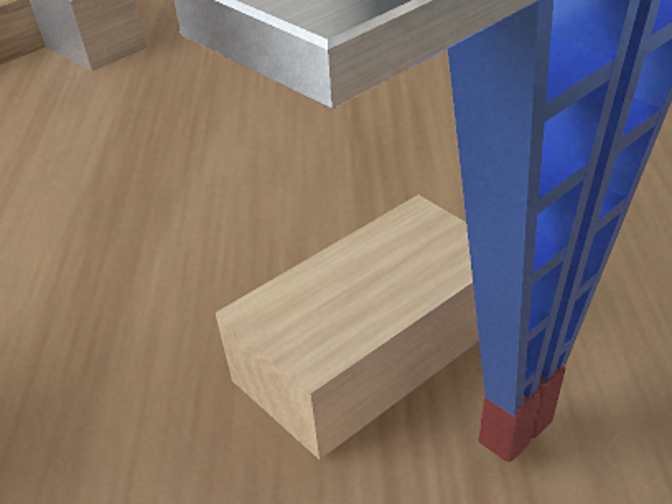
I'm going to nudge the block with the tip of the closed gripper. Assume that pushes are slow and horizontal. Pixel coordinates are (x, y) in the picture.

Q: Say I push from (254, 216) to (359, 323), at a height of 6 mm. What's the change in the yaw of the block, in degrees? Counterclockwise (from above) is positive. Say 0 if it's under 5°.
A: 0
